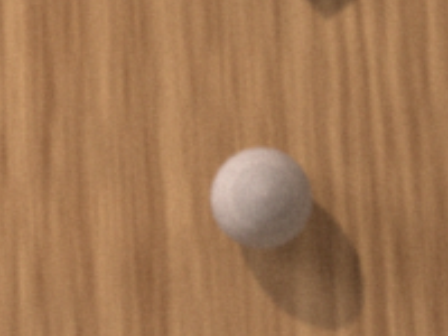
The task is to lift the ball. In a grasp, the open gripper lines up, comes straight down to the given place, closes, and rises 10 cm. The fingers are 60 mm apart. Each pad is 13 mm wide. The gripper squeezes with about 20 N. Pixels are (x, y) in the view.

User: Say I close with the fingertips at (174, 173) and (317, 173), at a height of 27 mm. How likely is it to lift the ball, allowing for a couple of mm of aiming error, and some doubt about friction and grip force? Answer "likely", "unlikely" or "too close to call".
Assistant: too close to call
